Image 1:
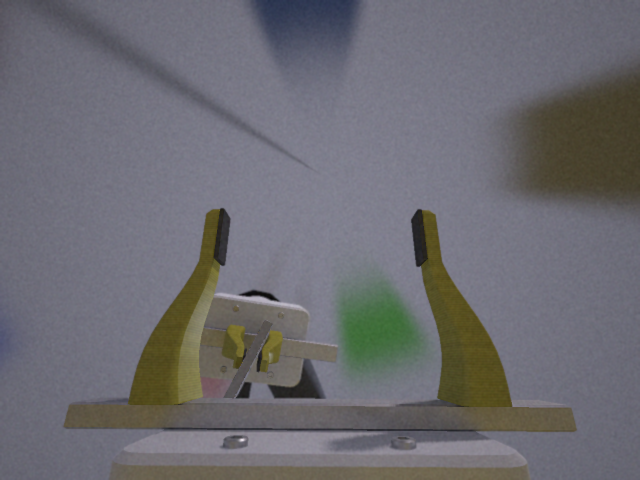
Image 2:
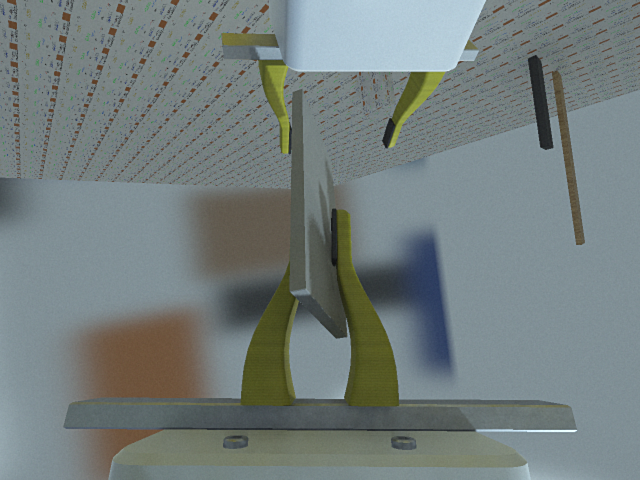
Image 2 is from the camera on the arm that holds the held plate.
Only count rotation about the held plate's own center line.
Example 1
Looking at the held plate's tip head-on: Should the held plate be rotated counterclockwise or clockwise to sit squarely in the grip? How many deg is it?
counterclockwise, 18.6 degrees

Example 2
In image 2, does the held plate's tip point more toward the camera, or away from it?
away

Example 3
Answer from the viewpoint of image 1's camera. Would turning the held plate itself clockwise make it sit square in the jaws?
no

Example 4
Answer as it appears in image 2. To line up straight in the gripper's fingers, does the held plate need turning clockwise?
yes
